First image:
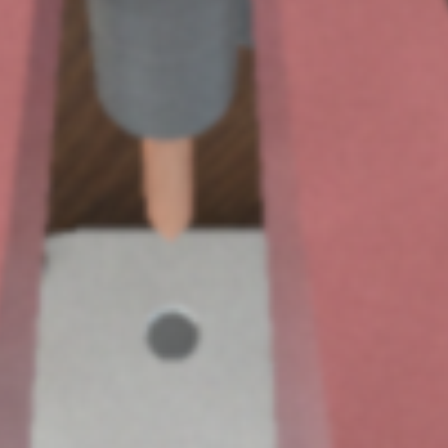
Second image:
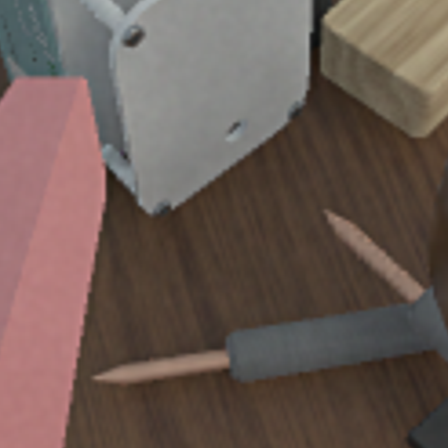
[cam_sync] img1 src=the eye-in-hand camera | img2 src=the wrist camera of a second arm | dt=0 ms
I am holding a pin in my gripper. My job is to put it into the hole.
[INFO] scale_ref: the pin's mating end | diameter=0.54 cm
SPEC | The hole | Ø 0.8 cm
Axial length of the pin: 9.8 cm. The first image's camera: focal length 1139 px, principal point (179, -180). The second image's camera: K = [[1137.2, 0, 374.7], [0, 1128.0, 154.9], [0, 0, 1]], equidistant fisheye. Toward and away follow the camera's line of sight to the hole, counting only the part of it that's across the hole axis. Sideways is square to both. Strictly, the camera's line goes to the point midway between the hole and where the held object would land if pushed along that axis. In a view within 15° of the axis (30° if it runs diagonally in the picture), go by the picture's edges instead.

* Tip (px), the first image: (171, 238)
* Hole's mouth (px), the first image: (172, 333)
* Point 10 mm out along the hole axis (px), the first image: (171, 308)
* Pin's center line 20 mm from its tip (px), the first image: (168, 164)
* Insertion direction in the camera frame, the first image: [0.01, 0.68, 0.73]
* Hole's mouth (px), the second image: (237, 130)
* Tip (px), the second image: (323, 210)
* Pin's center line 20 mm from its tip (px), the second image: (376, 258)
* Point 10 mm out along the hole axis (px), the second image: (260, 152)
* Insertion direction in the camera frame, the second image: [-0.70, -0.62, 0.34]
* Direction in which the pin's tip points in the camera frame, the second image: [-0.70, -0.63, 0.34]
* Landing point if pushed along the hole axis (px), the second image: (236, 129)
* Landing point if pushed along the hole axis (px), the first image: (173, 339)

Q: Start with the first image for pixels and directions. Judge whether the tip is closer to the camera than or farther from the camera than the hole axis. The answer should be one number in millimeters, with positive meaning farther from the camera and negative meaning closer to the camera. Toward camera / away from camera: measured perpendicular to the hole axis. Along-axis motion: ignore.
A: -1
